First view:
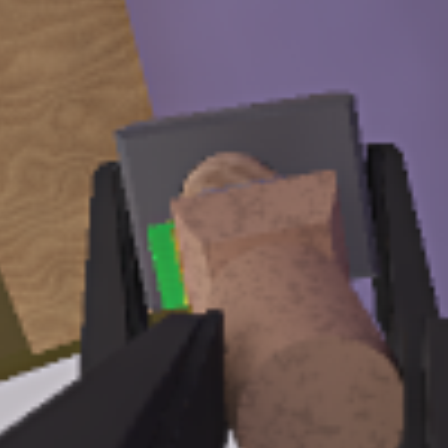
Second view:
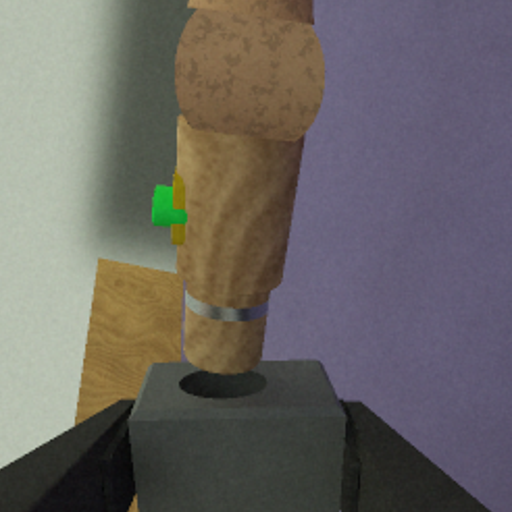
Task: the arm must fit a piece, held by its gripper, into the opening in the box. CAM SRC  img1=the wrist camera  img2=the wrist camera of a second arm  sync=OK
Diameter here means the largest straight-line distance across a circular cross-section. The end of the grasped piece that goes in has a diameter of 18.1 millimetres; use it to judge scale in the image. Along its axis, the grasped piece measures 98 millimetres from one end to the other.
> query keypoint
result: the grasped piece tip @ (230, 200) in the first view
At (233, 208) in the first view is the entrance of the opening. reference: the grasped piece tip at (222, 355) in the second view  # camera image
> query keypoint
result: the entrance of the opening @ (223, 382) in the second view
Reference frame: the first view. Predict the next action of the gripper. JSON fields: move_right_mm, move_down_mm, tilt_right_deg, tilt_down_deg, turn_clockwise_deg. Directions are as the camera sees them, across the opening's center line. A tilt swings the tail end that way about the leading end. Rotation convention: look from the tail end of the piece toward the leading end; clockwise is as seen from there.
{"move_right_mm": 0.3, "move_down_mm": 2.0, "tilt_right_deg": -7, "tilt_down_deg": -9, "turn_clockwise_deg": 0}
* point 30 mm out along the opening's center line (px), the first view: (228, 227)
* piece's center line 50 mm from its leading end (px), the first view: (267, 285)
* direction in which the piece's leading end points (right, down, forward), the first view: [-0.20, -0.40, 0.90]
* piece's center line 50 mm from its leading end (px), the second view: (243, 111)
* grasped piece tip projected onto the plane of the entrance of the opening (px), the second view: (223, 379)
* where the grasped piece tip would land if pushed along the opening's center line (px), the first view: (231, 197)

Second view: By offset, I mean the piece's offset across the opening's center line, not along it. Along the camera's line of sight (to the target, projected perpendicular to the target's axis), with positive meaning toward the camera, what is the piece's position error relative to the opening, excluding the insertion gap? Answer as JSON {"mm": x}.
{"mm": -2}
